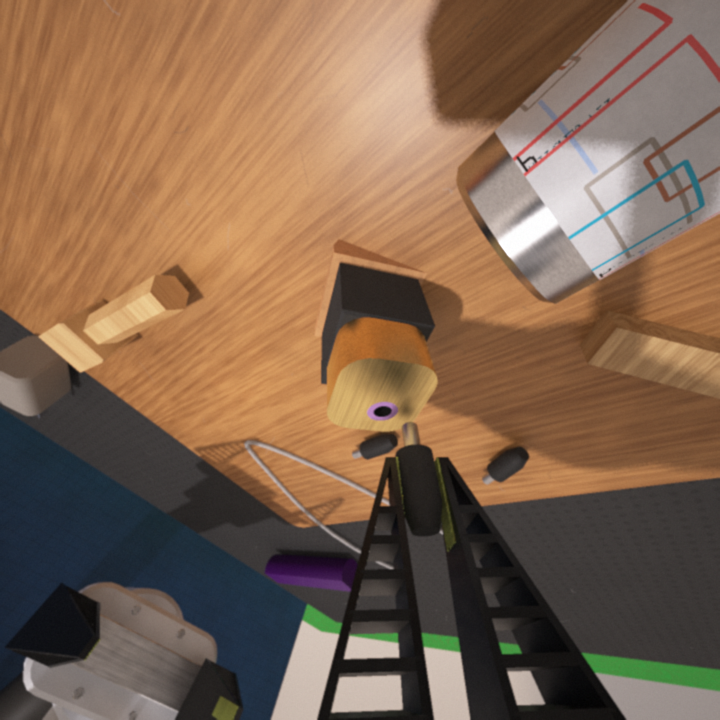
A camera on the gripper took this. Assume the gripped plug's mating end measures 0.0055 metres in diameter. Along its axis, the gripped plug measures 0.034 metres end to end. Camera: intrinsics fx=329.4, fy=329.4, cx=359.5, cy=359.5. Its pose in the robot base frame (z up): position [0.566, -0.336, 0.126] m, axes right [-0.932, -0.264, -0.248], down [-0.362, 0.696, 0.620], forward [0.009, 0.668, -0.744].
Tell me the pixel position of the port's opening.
[382, 411]

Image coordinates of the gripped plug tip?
[409, 424]

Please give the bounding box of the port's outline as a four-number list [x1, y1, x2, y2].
[373, 405, 391, 417]

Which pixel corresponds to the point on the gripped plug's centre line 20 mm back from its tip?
[418, 481]

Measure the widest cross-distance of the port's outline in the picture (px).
19

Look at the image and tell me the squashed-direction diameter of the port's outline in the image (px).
11

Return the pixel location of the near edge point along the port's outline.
[381, 406]

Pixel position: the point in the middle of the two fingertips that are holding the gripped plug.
[415, 463]

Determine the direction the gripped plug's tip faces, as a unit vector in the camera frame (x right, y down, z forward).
[-0.02, -0.71, 0.71]

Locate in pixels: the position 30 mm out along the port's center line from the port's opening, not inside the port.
[395, 502]

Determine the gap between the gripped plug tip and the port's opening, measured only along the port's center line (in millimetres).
2

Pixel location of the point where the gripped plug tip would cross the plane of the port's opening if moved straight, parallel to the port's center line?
[408, 419]

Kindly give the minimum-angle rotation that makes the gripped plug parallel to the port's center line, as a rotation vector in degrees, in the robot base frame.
[1, -2, 0]

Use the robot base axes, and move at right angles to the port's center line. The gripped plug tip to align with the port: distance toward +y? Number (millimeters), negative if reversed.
-3

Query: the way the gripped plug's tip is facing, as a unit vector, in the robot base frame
[0.28, -0.01, -0.96]

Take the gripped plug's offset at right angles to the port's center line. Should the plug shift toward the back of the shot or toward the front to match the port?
Toward the front

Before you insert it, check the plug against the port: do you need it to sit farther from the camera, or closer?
Closer

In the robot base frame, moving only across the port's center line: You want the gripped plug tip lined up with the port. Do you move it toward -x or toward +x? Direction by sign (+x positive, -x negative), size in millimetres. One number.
10

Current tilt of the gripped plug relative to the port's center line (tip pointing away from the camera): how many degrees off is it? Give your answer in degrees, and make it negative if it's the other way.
0

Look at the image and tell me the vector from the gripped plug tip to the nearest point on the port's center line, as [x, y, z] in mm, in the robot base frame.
[9.7, -2.7, 3.3]
